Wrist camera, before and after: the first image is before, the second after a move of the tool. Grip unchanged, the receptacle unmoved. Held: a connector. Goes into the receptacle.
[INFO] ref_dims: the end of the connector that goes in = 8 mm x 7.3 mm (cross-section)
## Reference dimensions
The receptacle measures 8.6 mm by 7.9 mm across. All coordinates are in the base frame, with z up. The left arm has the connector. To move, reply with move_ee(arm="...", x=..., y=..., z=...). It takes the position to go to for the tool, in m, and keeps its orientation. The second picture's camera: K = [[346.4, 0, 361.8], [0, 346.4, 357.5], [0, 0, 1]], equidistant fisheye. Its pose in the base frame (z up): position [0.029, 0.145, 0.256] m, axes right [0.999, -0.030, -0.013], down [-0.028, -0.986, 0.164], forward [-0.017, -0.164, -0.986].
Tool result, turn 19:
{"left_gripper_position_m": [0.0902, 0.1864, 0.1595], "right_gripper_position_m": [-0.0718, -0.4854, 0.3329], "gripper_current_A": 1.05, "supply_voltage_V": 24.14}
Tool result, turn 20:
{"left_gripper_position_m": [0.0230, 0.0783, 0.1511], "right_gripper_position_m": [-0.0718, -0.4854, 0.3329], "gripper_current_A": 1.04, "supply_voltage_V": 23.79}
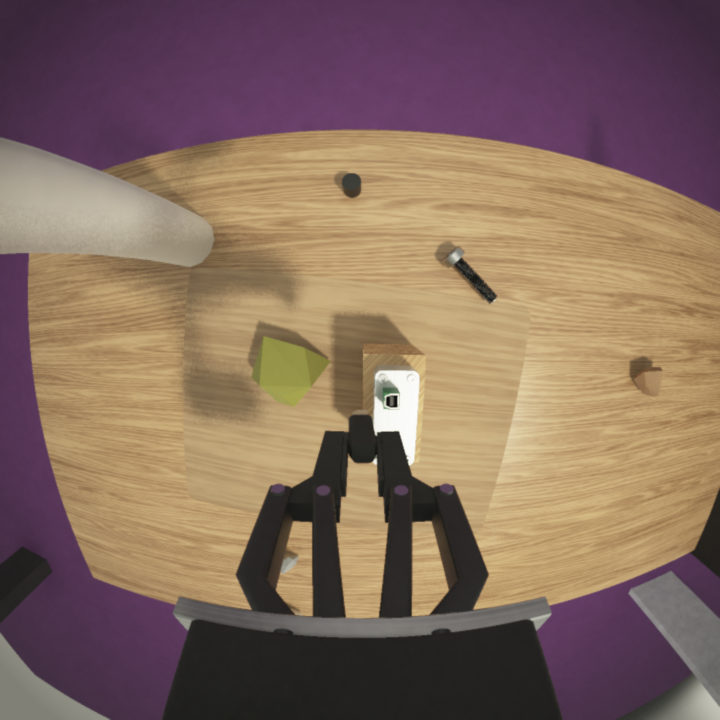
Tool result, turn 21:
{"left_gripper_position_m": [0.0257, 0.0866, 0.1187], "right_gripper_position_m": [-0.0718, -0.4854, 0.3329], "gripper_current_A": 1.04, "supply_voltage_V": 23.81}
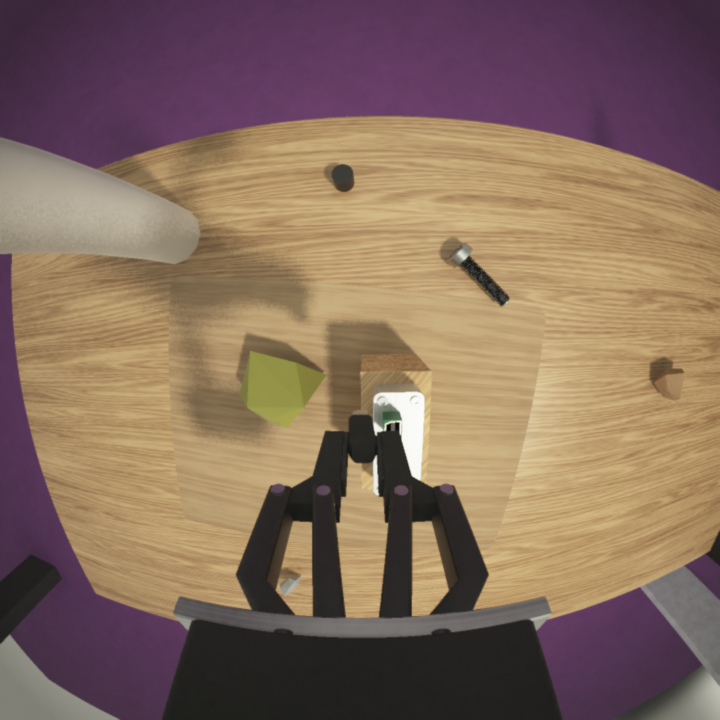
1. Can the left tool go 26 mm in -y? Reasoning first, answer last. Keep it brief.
Now at [0.0257, 0.0866, 0.1187]
Move by [0.0000, -0.0260, 0.0000]
x: 0.0257 + 0.0000 = 0.0257
y: 0.0866 - 0.0260 = 0.0606
z: 0.1187 + 0.0000 = 0.1187
Answer: move_ee(arm="left", x=0.0257, y=0.0606, z=0.1187)
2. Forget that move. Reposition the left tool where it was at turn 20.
move_ee(arm="left", x=0.0230, y=0.0783, z=0.1511)
